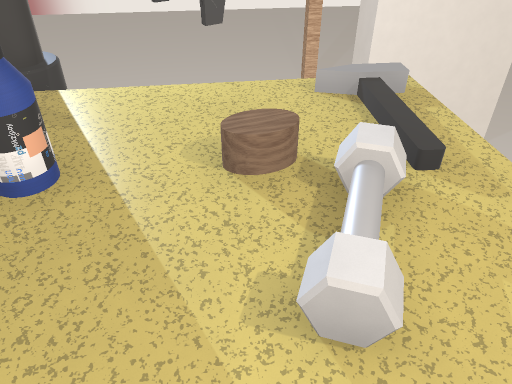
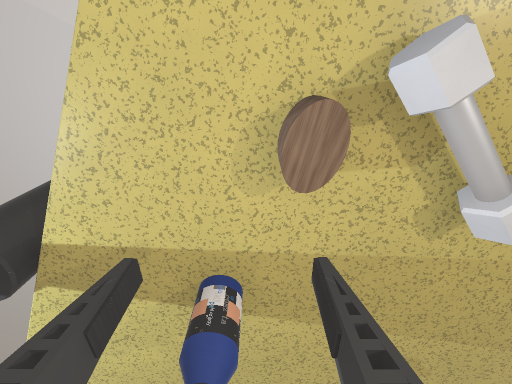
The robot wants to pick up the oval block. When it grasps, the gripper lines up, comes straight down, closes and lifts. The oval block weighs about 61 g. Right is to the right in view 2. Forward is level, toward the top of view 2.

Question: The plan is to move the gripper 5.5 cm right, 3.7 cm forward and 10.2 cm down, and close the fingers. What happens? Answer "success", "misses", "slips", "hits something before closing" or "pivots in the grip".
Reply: success
